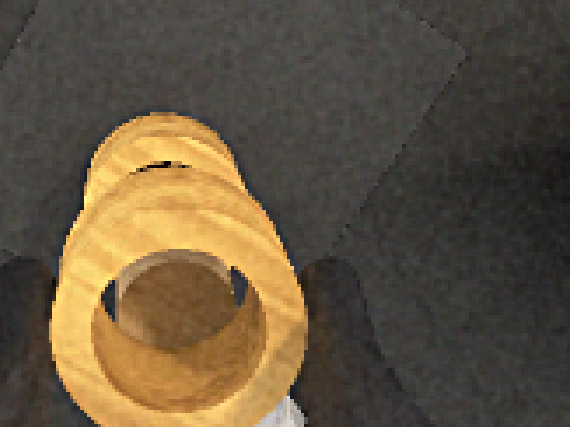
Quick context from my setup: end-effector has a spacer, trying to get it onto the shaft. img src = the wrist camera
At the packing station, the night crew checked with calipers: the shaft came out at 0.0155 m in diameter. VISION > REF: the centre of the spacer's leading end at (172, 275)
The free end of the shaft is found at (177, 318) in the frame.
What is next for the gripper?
Shift the spacer 5.9 mm farther from the camera. Then push it straight on.

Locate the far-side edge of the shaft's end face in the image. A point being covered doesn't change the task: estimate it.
(184, 374)

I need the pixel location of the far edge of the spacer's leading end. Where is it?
(184, 378)

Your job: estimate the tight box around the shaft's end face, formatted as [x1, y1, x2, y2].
[117, 261, 238, 374]

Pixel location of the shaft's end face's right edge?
(238, 312)

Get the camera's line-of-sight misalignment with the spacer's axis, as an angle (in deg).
18°

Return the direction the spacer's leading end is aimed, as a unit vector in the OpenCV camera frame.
[0.00, -0.32, 0.95]

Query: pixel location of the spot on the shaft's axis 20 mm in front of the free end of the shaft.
(184, 380)

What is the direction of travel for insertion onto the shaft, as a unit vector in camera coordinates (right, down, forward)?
[0.00, -0.32, 0.95]

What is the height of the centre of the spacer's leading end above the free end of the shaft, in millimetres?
0.3 mm

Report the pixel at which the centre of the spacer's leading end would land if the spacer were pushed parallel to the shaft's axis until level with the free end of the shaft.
(172, 274)

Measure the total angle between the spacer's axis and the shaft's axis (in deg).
0°
